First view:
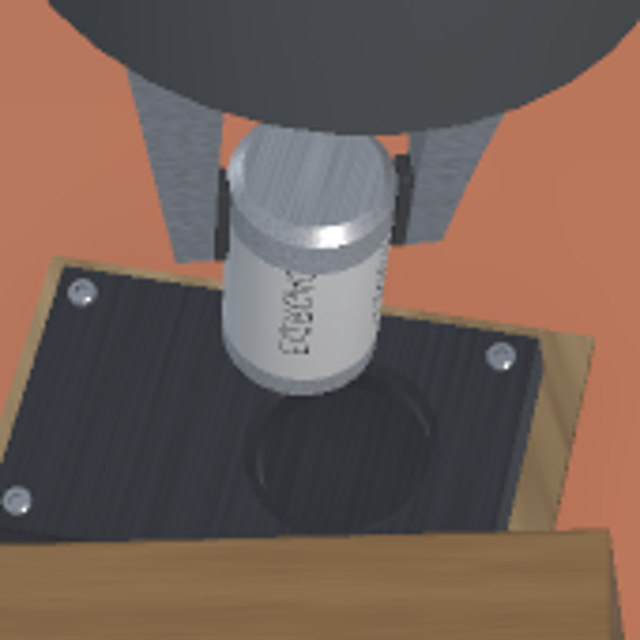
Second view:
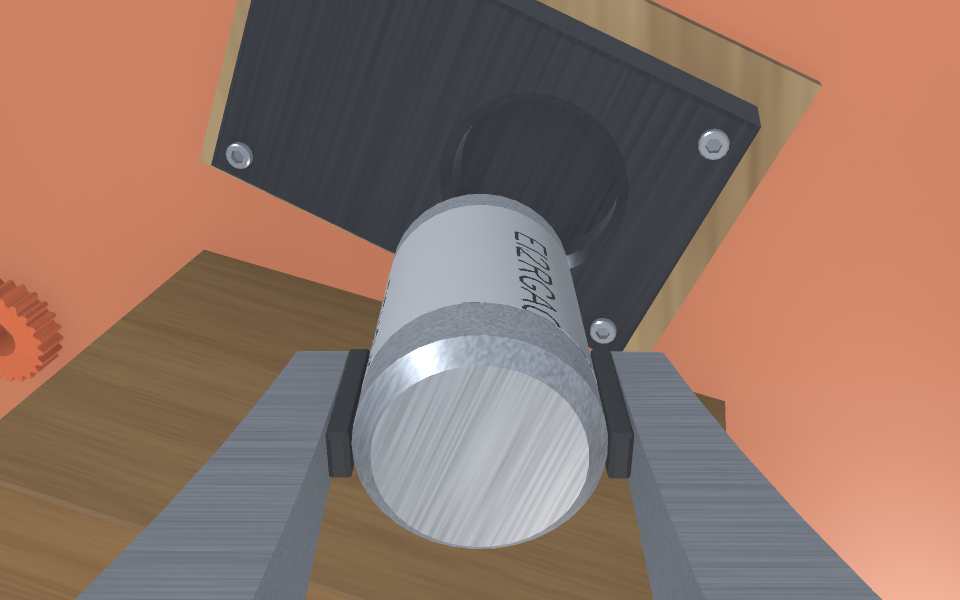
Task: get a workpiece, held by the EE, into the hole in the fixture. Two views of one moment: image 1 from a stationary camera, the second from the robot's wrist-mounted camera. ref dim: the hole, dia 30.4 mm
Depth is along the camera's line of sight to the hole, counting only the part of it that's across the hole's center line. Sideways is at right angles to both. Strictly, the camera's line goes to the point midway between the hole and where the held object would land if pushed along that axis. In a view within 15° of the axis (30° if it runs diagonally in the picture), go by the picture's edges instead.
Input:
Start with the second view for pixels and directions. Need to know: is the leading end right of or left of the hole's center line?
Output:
left
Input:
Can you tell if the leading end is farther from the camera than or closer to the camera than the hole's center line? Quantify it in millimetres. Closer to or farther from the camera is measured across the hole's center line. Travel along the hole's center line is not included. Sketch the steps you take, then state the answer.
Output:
The second view: leading end at (480, 272), hole at (531, 187)
The first view: leading end at (299, 336), hole at (341, 446)
Let g be the gap along the axis, d the offset away from the second view's camera, and s the offset to the right in the second view
s ≈ -1.2 mm
In the second view it looks 13.7 mm out along the axis: 0.39 g + 0.92 d + 0.01 s = 13.7
In the first view it looks 18.7 mm out along the axis: 0.44 g - 0.76 d - 0.49 s = 18.7
Solving: g = 38.6 mm, d = -1.5 mm
Answer: 1.5 mm closer
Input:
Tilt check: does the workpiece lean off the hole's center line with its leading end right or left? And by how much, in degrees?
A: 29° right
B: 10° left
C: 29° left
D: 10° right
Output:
B
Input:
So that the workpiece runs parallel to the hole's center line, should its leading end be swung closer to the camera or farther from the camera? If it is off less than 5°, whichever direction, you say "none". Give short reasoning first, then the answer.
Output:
Leading end at (480, 272)
30 mm back along its center line: (480, 382)
If it were straight, that would be at (418, 393)
The difference has a component of 32.6 px closer to the camera
At about 7.35 px/mm, that's 32.6 / 7.35 = 4.4 mm
Its back end leans asin(4.4 / 30) = 8° that way, so its leading end points farther from the camera
Answer: closer
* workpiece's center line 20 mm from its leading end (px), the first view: (305, 265)
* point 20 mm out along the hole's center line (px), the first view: (322, 396)
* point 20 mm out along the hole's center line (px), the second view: (509, 232)
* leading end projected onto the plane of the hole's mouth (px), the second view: (529, 177)
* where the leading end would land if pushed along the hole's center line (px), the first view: (336, 436)
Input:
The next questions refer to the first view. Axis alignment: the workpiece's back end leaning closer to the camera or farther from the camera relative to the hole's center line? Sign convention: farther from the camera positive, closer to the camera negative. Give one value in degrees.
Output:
2
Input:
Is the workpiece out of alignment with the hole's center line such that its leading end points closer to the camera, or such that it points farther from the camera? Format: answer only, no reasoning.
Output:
closer
